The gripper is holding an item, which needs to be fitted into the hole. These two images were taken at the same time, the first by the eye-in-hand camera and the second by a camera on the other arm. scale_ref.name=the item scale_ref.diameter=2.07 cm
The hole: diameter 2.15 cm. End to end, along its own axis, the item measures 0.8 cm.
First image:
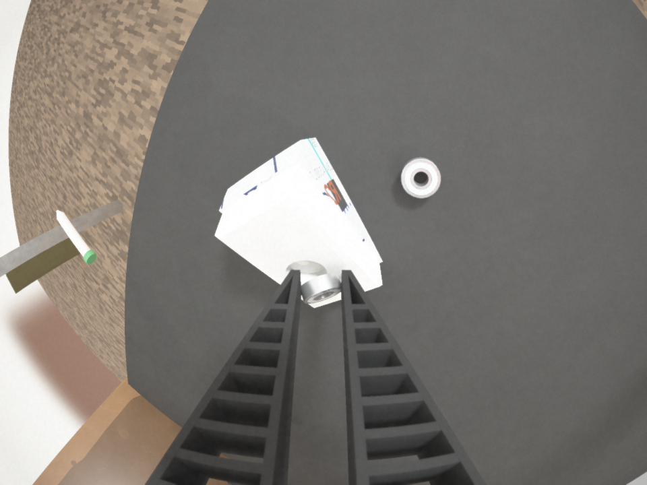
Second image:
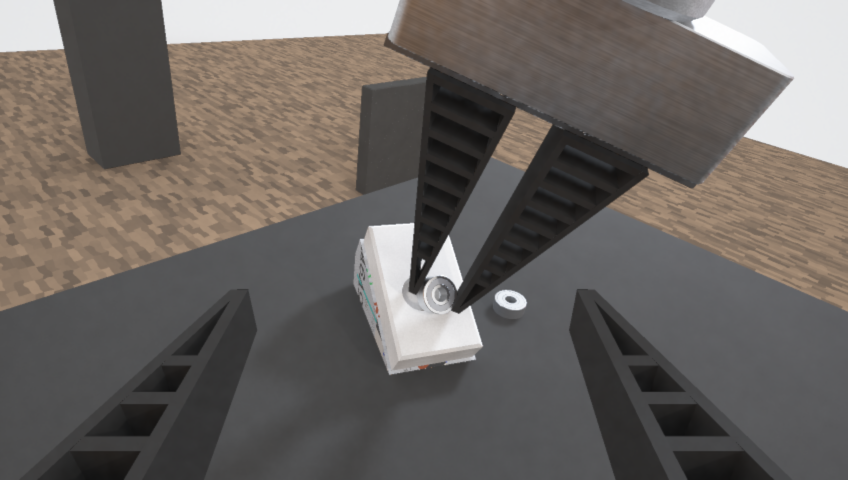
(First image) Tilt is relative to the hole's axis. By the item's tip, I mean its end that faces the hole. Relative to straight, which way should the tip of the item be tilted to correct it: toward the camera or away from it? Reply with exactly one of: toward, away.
away

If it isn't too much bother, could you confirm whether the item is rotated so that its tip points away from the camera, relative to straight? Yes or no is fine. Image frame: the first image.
No

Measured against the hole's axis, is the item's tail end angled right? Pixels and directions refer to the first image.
yes

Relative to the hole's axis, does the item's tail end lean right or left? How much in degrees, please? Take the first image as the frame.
right, 21°
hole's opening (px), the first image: [306, 273]
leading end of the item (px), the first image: [318, 282]
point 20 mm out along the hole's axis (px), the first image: [304, 307]
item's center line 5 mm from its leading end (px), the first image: [322, 291]
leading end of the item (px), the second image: [434, 294]
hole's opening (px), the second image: [421, 292]
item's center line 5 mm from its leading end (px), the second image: [438, 294]
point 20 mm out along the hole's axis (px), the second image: [431, 276]
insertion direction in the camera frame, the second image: [-0.27, 0.51, 0.82]
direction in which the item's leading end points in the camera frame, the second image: [-0.46, 0.10, 0.88]
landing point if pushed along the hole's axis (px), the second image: [431, 298]
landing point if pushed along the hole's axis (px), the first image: [319, 274]
